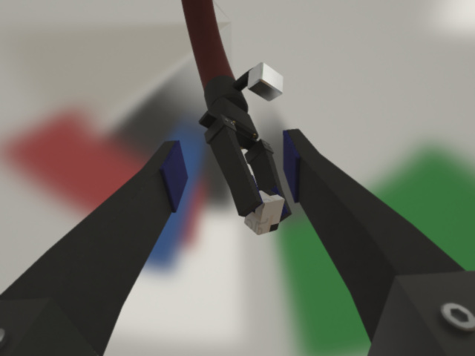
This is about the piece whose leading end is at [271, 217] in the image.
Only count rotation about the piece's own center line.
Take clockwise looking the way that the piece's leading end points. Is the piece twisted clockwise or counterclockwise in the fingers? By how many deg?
clockwise, 23 degrees
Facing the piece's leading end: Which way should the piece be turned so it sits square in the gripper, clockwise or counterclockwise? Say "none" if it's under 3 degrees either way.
clockwise
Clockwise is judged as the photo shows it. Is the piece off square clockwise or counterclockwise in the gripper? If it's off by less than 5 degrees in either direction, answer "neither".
counterclockwise
